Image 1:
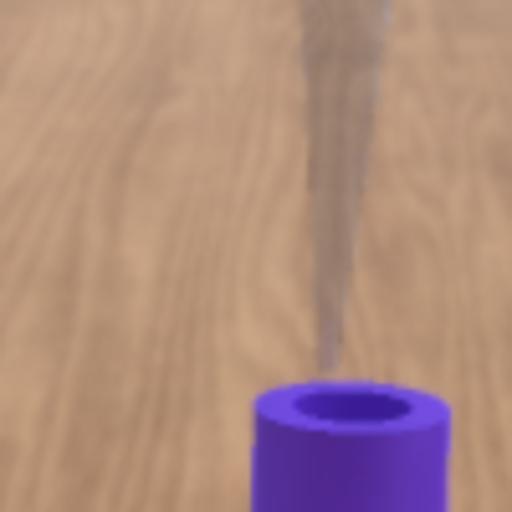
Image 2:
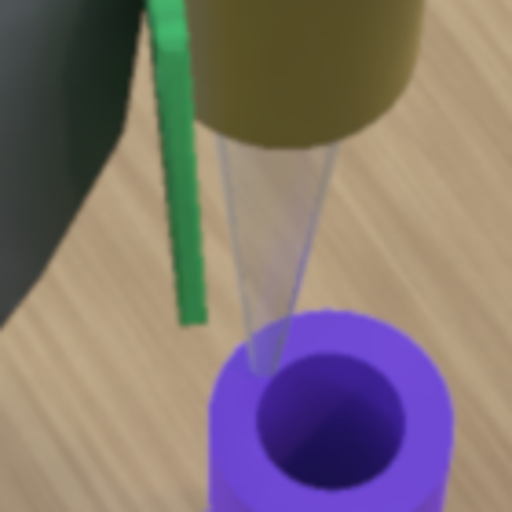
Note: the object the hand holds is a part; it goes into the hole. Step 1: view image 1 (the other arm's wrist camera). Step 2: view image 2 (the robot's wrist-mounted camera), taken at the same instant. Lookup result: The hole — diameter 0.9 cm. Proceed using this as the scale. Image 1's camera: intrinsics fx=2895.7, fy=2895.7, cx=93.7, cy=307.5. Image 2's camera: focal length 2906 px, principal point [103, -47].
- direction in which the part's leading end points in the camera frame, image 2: [0.02, 0.54, 0.84]
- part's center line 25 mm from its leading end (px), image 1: [342, 45]
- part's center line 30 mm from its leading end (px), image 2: [279, 117]
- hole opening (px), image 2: [330, 421]
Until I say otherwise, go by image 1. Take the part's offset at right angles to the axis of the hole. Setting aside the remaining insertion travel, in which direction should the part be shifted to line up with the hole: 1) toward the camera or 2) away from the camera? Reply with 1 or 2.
1
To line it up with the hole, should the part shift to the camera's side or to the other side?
the camera's side
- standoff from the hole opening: 0.002 m
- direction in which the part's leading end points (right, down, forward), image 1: [-0.03, 0.97, 0.24]
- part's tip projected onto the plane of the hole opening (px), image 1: [326, 390]
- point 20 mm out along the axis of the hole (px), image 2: [340, 270]
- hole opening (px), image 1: [351, 406]
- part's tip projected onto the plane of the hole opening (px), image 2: [263, 376]
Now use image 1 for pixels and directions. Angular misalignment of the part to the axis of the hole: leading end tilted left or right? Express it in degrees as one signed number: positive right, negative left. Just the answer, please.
-0.9
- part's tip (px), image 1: [327, 369]
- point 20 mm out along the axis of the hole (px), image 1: [360, 144]
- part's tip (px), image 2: [264, 364]
